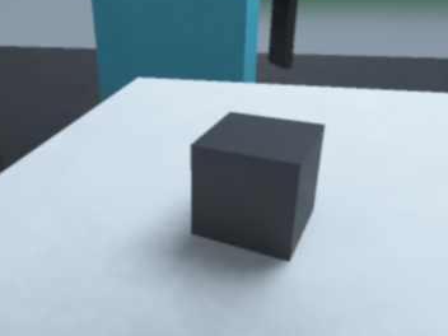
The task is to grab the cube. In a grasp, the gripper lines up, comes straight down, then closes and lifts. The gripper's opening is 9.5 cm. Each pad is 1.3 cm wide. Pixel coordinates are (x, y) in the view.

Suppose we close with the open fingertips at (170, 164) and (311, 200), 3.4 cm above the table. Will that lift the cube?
Yes
